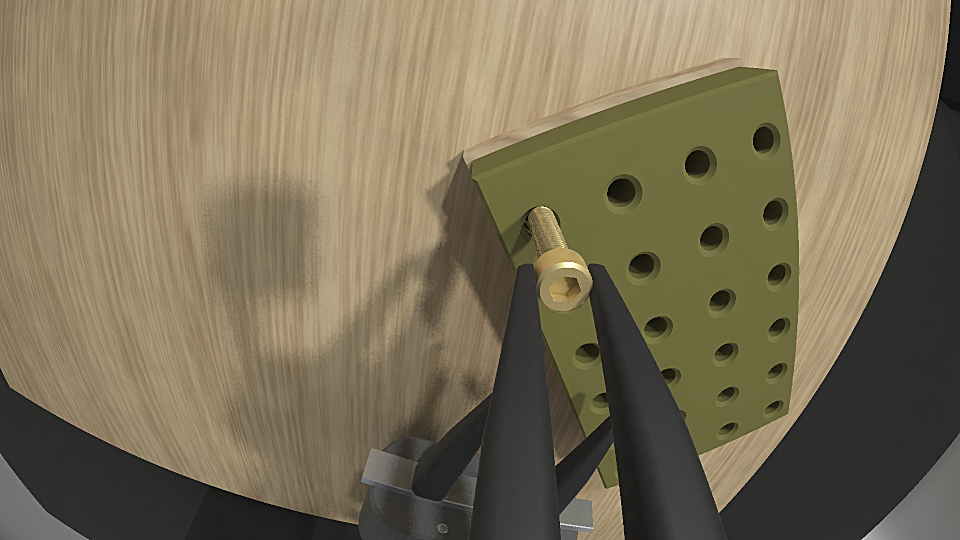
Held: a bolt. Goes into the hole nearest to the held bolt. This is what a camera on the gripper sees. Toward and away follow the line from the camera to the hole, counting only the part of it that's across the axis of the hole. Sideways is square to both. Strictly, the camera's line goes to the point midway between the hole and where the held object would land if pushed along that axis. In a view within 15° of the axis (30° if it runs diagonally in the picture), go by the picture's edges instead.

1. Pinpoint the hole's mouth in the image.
(539,226)
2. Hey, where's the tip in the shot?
(541,218)
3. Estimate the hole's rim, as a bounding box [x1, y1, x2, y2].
[524, 211, 555, 240]
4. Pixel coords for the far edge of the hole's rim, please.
(544,239)
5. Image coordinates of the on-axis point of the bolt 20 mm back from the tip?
(551,248)
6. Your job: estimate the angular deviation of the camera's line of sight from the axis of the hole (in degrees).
22
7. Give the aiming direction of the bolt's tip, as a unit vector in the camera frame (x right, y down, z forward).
[0.00, -0.48, 0.87]
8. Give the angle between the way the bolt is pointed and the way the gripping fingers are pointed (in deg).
18
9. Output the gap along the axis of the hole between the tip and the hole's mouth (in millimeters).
1.2
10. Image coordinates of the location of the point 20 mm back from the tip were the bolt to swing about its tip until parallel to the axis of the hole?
(551,245)
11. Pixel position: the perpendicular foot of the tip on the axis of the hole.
(540,227)
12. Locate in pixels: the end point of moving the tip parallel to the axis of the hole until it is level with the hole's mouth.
(540,217)
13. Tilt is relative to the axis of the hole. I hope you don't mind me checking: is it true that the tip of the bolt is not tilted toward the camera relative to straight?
No
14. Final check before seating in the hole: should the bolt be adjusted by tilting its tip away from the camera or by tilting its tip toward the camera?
It should be adjusted by tilting its tip 2° away from the camera.
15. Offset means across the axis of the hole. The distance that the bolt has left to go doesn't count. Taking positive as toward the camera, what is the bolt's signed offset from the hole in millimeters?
+2.7 mm
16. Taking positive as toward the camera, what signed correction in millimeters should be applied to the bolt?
-2.7 mm
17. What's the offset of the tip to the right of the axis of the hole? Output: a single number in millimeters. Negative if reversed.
1.1
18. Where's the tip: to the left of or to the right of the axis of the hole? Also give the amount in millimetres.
1.1 mm right
